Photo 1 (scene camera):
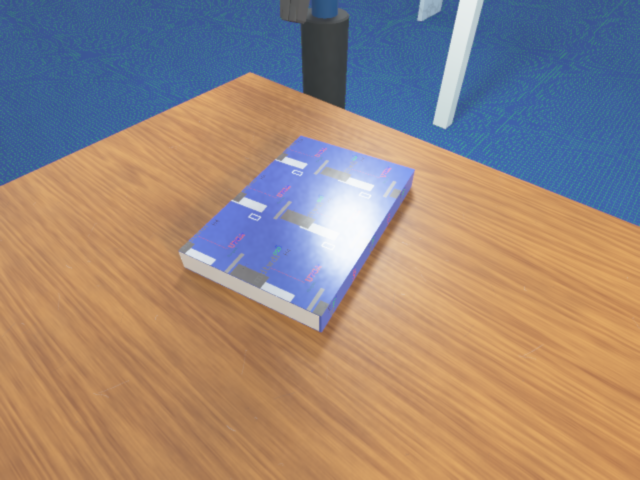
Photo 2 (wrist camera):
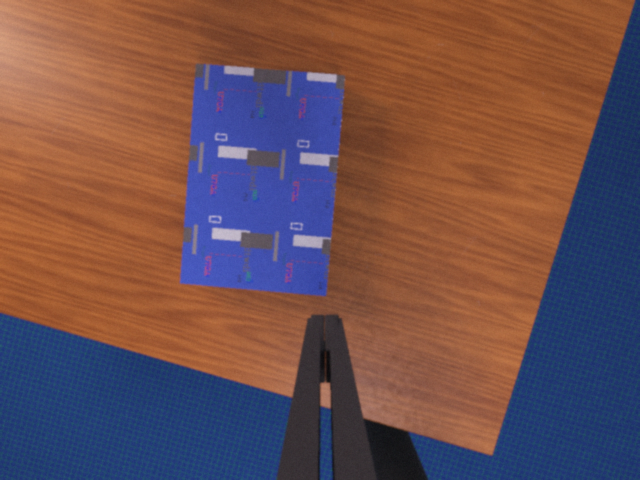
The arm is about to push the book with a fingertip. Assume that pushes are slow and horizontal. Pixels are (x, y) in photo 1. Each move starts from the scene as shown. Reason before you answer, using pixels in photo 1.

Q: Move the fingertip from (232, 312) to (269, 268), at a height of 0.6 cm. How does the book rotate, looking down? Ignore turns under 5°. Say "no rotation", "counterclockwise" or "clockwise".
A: Center of mass: (309, 214)
Looking along the push, its line passes 0.1 cm right of the center of mass.
That leaves almost no lever to turn it.
Answer: no rotation

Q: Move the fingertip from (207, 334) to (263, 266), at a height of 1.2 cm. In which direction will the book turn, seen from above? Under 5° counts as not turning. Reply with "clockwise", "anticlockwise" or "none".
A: Center of mass: (309, 214)
Looking along the push, its line passes 0.1 cm left of the center of mass.
That leaves almost no lever to turn it.
Answer: none

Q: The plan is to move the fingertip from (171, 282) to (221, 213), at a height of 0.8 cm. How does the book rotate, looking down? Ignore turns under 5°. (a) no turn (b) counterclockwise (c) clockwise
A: Center of mass: (309, 214)
Looking along the push, its line passes 8.0 cm left of the center of mass.
Pushing on the left turns it clockwise.
Answer: c

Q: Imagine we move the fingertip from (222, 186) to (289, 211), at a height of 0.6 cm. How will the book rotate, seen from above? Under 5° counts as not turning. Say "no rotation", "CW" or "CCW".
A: Center of mass: (309, 214)
Looking along the push, its line passes 0.1 cm right of the center of mass.
That leaves almost no lever to turn it.
Answer: no rotation

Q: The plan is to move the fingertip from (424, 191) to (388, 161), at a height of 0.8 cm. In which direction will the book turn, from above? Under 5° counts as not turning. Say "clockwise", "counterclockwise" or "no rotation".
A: Center of mass: (309, 214)
Looking along the push, its line passes 11.7 cm right of the center of mass.
Pushing on the right turns it counterclockwise.
Answer: counterclockwise

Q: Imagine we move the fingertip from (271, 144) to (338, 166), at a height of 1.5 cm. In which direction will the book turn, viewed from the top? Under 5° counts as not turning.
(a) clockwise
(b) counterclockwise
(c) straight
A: Center of mass: (309, 214)
Looking along the push, its line passes 7.6 cm left of the center of mass.
Pushing on the left turns it clockwise.
Answer: a

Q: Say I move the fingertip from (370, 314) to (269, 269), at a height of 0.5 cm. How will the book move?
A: Center of mass: (309, 214)
Looking along the push, its line passes 6.9 cm left of the center of mass.
Pushing on the left turns it clockwise.
Answer: It slides, and turns clockwise by about 30° (seen from above).

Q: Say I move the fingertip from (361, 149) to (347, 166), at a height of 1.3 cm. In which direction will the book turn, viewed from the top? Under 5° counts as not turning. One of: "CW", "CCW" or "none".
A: Center of mass: (309, 214)
The line of the push goes through the center of mass.
That leaves almost no lever to turn it.
Answer: none
